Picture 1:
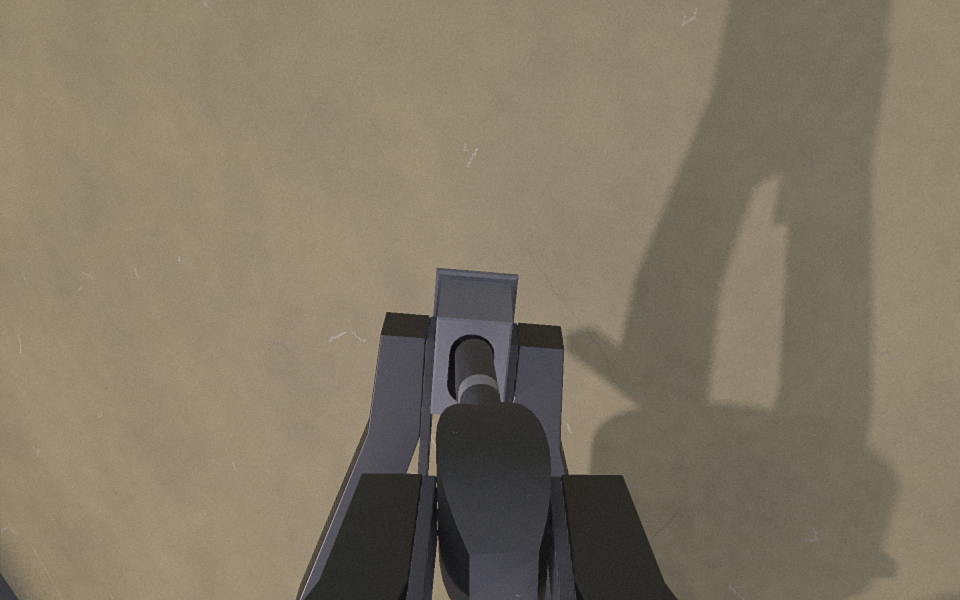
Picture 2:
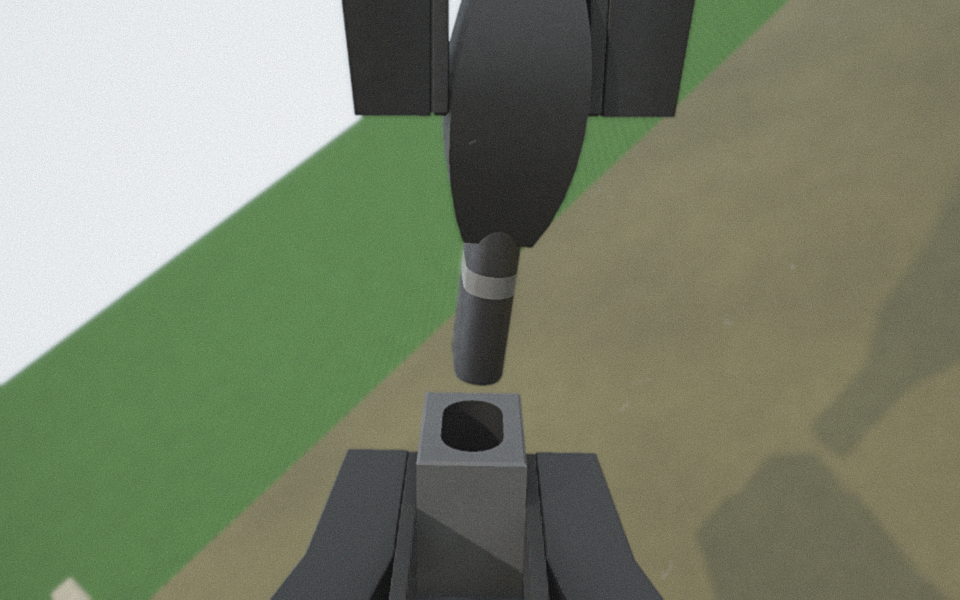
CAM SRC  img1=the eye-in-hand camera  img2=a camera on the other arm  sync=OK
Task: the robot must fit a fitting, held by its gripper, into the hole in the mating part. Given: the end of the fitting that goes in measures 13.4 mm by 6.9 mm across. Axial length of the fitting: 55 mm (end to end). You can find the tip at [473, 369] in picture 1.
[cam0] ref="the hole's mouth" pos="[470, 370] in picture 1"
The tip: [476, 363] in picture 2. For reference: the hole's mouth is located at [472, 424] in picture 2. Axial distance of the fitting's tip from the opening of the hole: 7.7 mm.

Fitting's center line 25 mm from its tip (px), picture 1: [484, 448]
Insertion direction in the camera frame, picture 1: [0.01, -0.37, 0.93]
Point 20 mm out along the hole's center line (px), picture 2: [474, 291]
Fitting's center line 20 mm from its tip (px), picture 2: [493, 231]
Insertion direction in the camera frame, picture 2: [-0.02, 0.94, 0.35]
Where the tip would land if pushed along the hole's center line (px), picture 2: [475, 411]
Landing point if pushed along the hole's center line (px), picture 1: [474, 351]
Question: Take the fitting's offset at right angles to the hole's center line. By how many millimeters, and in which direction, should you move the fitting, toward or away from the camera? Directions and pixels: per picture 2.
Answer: 4 mm toward the camera
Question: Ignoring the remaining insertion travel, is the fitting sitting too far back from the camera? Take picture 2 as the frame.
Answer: Yes.
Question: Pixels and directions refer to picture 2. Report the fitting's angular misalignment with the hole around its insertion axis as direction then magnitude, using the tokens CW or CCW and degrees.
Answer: CCW 5
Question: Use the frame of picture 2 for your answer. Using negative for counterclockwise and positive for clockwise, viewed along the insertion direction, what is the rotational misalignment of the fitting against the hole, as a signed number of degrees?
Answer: -5°
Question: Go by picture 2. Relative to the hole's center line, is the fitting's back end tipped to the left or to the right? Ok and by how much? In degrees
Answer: 6° right
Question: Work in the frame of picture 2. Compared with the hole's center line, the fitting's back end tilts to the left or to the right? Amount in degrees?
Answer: 6° right
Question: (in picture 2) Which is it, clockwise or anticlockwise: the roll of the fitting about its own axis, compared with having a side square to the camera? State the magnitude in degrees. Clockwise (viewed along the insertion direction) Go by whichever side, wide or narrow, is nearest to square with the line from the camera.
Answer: 8° anticlockwise
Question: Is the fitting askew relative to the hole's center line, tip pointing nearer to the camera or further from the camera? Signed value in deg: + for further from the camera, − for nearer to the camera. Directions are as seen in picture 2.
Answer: 4
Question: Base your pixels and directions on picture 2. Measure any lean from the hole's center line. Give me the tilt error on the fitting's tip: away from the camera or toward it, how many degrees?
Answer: Away from the camera, 4°
